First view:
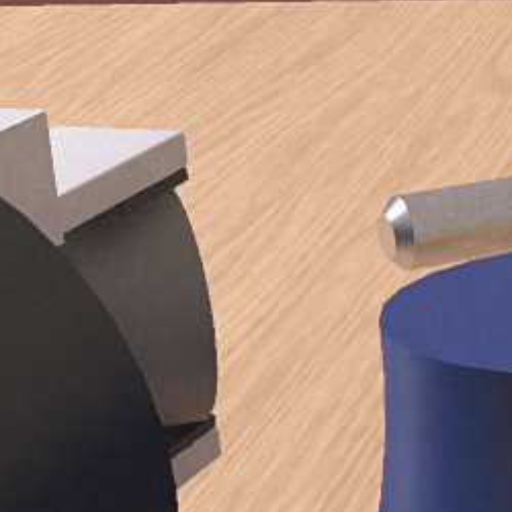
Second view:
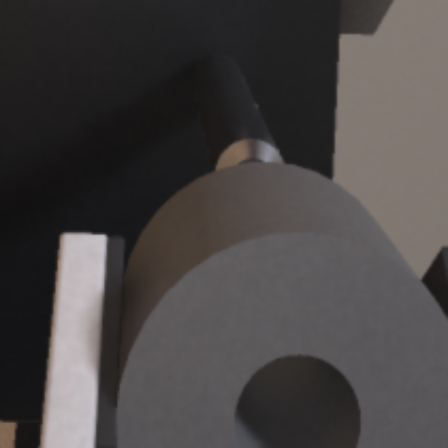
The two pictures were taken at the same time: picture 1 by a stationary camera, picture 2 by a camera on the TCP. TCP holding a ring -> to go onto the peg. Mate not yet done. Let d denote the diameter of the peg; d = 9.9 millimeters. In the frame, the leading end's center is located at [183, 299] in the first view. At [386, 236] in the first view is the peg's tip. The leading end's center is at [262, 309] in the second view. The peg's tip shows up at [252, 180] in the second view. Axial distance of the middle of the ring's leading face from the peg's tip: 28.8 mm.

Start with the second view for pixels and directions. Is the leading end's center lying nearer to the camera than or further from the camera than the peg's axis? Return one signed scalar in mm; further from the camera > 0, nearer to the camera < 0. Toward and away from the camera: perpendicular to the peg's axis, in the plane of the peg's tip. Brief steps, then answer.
The second view: leading end at [262, 309], peg at [252, 180]
The first view: leading end at [183, 299], peg at [386, 236]
Let g be the gap along the axis, d the offset away from the second view's camera, and s the offset to the right in the second view
s ≈ -3.5 mm
In the second view it looks 12.0 mm out along the axis: 0.36 g + 0.93 d + 0.03 s = 12.0
In the first view it looks 26.3 mm out along the axis: 0.94 g - 0.35 d + 0.03 s = 26.3
Solving: g = 28.8 mm, d = 1.9 mm
Answer: 1.9
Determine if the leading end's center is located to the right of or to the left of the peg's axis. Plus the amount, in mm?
3.5 mm left
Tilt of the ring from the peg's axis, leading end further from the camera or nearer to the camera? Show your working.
Leading end at [262, 309]
20 mm back along its center line: [296, 417]
If it were straight, that would be at [296, 432]
The difference has a component of 13.8 px nearer to the camera
At about 12.22 px/mm, that's 13.8 / 12.22 = 1.1 mm
Its back end leans asin(1.1 / 20) = 3° that way, so its leading end points further from the camera
Answer: further
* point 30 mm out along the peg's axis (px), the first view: [164, 275]
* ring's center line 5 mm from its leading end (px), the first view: [143, 306]
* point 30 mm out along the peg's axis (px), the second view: [290, 287]
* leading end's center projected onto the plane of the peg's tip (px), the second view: [232, 200]
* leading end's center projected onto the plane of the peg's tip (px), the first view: [396, 261]
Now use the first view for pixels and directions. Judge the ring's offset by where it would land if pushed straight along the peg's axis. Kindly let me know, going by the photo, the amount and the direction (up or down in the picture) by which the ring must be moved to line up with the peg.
Up, 3.3 mm
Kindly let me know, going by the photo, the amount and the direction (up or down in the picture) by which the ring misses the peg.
Down, 3.3 mm
